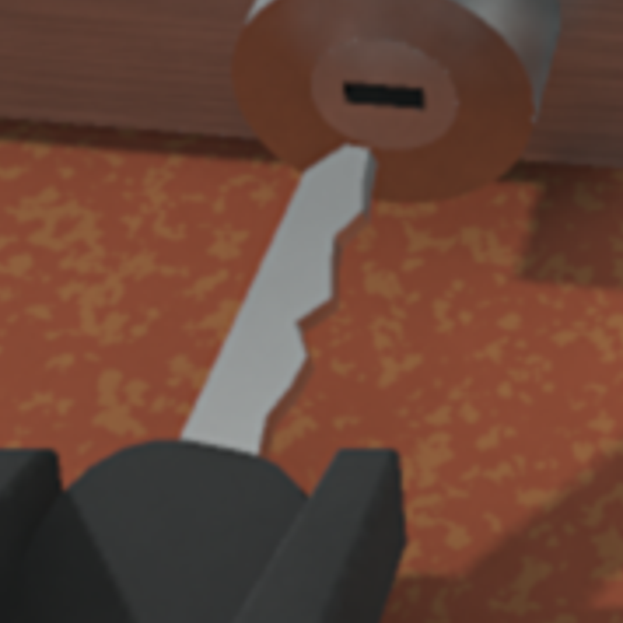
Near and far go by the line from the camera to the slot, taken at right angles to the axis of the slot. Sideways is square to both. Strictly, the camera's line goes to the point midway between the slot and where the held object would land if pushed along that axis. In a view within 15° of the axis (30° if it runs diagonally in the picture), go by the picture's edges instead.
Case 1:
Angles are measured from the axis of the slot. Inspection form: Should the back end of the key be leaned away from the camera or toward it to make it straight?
The back end should be leaned 22° toward the camera.
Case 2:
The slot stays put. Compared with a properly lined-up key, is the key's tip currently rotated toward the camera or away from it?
The tip is rotated 22° toward the camera.
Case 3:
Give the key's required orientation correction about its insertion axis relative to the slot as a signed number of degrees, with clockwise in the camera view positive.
6°
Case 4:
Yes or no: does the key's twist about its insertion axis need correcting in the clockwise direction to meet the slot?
Yes
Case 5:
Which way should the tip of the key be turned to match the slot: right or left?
Left
